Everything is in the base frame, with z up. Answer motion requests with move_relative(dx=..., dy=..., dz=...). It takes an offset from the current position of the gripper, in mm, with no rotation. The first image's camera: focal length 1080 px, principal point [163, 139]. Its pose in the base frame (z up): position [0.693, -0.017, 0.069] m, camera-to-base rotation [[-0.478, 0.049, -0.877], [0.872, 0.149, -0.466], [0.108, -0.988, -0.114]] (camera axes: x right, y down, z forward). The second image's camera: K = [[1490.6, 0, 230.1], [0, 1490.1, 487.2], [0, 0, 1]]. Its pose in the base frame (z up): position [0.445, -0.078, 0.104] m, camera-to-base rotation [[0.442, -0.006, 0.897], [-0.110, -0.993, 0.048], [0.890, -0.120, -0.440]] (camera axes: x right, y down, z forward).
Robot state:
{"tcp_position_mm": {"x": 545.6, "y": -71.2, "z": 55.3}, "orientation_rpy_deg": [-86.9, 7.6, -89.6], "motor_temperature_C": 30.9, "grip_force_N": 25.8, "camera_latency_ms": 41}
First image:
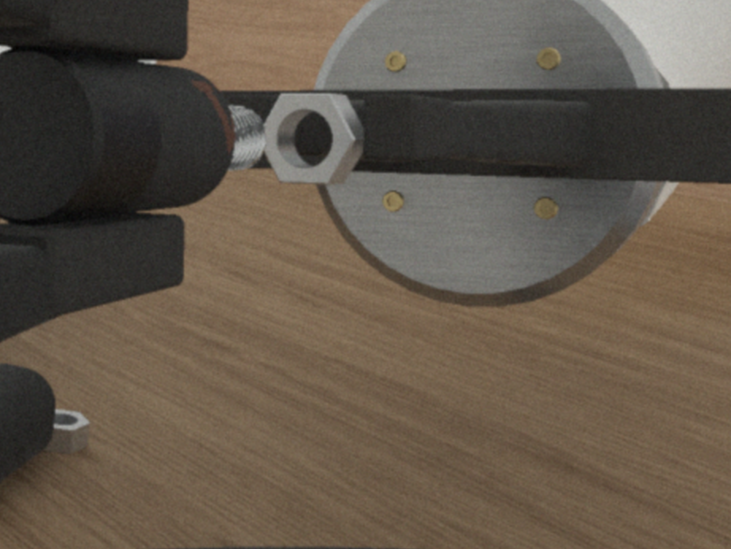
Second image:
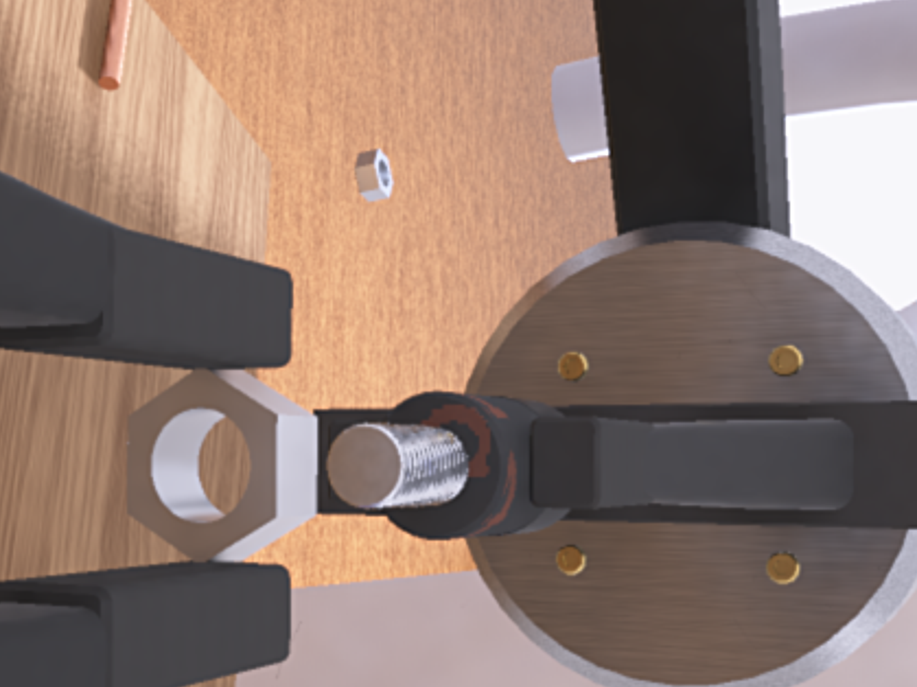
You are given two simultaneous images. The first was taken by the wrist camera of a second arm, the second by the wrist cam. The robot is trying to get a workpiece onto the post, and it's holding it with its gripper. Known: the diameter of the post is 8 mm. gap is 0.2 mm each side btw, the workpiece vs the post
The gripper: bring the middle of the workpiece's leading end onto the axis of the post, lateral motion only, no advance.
move_relative(dx=0.0, dy=0.0, dz=0.0)
